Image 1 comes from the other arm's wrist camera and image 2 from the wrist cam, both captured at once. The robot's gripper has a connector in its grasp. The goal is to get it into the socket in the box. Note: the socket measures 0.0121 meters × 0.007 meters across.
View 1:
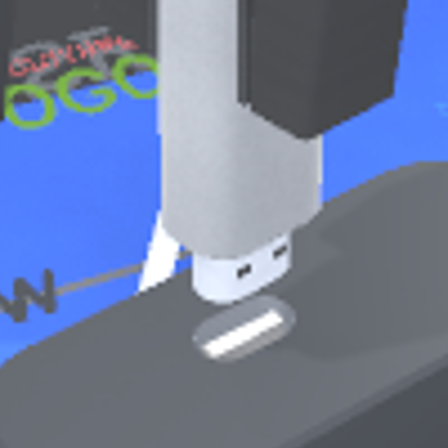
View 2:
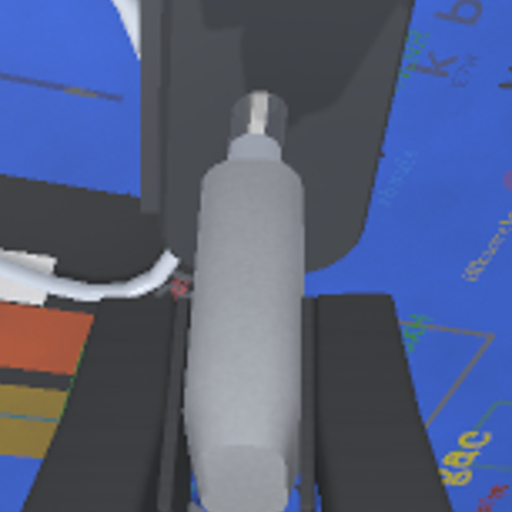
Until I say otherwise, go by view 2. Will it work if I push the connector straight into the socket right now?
Not yet. Tilt the connector's tail end 5° right and 5° away from the camera, pivoting on its tip. Roll it 7° clockwise, as seen from its tail end. Shift the connector 0.7 mm right. Then guide it straight in.
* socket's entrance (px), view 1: [244, 327]
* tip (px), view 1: [241, 275]
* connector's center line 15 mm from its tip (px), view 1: [242, 160]
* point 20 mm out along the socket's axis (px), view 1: [245, 190]
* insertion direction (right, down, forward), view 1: [-0.05, 0.81, 0.58]
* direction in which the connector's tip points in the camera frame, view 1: [-0.05, 0.87, 0.48]
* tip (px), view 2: [256, 168]
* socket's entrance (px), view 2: [258, 127]
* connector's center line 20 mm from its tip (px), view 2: [250, 284]
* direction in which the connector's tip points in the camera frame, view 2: [0.00, -0.75, 0.66]
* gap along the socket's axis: 7.3 mm
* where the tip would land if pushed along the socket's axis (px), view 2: [252, 127]
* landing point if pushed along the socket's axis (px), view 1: [240, 324]

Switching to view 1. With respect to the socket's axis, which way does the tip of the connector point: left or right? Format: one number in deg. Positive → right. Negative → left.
0

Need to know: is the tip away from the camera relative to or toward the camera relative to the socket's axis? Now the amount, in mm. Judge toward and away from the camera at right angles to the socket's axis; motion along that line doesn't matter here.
0.6 mm away
